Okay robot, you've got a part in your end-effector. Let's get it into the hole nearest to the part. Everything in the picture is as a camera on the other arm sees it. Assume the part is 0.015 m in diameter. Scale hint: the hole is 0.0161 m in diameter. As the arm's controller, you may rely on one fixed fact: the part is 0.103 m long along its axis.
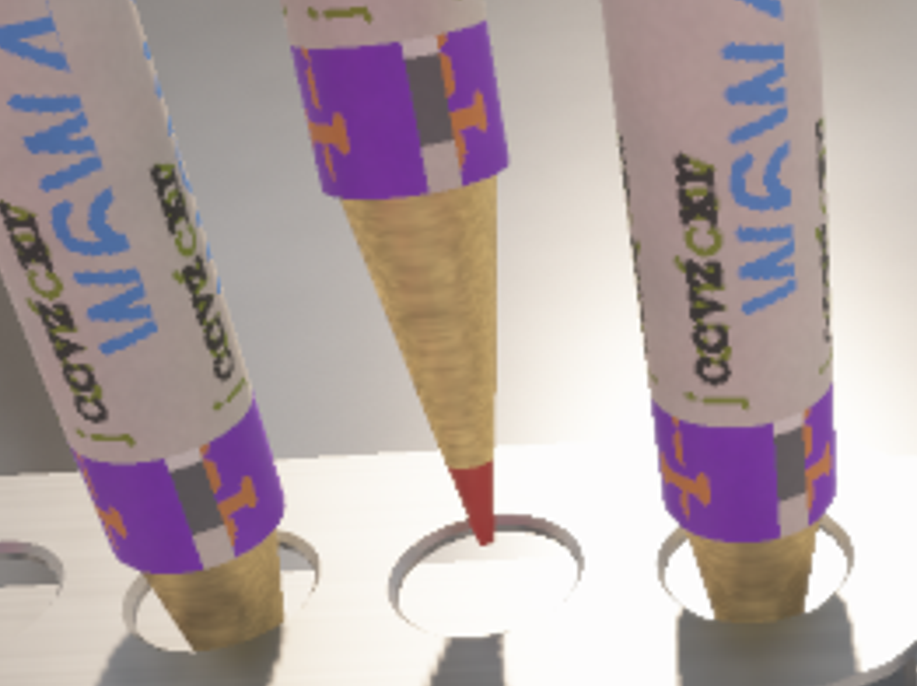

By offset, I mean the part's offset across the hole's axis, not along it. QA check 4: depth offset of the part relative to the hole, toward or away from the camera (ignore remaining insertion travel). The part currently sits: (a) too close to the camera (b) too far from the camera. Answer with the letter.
b

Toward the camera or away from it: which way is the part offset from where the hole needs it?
Away

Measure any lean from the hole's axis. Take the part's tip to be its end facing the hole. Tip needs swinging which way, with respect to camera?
Away from the camera.

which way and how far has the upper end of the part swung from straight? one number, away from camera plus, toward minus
+10°
